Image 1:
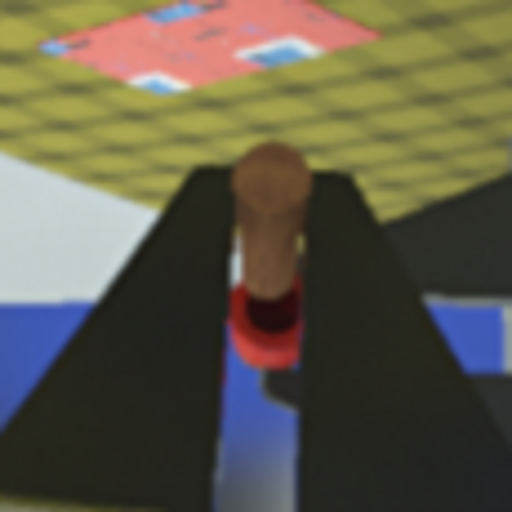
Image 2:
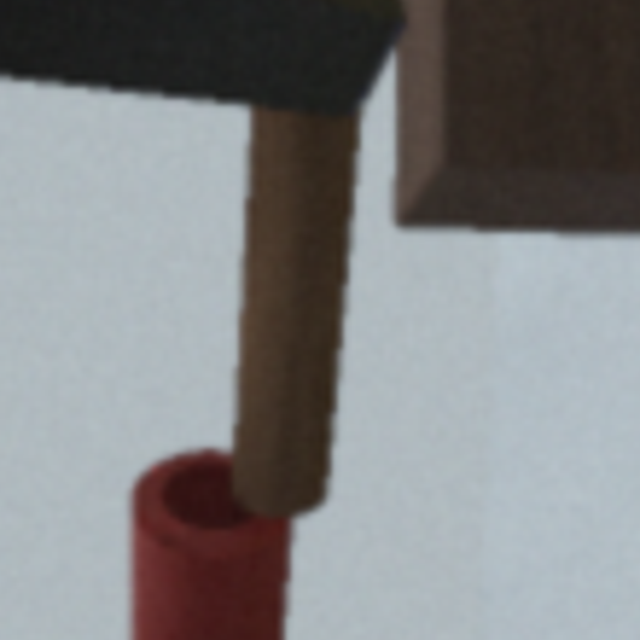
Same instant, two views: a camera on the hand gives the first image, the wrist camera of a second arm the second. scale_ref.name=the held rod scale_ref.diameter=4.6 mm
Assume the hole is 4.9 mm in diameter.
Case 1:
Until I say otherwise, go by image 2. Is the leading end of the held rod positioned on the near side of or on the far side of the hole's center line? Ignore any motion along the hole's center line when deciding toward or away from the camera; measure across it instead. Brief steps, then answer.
Tip at (280, 486), hole at (212, 495)
Gap along the axis ≈ 0.2 mm
Pushed straight in, it lands at (280, 488)
Its miss has a component of 10.4 px to the far side
Scale that way ≈ 13.87 px/mm
Offset = 10.4 / 13.87 = 0.7 mm
Answer: far side
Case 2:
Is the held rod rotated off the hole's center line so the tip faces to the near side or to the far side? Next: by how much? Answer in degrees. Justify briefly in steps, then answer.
Tip at (280, 486)
10 mm back along its center line: (292, 311)
If it were straight, that would be at (292, 311)
The difference has a component of 0.0 px to the far side
At about 13.03 px/mm, that's 0.0 / 13.03 = 0.0 mm
Its tail end leans asin(0.0 / 10) = 0° that way
Answer: 0 degrees
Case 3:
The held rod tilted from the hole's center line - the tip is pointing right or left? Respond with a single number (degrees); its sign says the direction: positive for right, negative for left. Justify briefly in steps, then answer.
Tip at (280, 486)
10 mm back along its center line: (292, 311)
If it were straight, that would be at (292, 311)
The difference has a component of 0.0 px right
At about 23.09 px/mm, that's 0.0 / 23.09 = 0.0 mm
Its tail end leans asin(0.0 / 10) = 0° that way
Answer: 0
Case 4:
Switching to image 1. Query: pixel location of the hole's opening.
(273, 308)
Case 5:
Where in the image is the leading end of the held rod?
(267, 272)
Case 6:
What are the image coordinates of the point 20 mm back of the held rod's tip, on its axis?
(269, 229)
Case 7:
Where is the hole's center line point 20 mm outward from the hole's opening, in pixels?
(277, 272)
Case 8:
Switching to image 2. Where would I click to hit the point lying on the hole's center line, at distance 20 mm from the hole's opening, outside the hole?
(229, 116)
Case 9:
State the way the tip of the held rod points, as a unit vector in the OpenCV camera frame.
[-0.06, 0.91, 0.41]
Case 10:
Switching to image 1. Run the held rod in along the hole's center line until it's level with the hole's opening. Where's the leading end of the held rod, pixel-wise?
(267, 272)
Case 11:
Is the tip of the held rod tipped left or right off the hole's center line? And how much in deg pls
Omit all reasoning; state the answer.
0 degrees
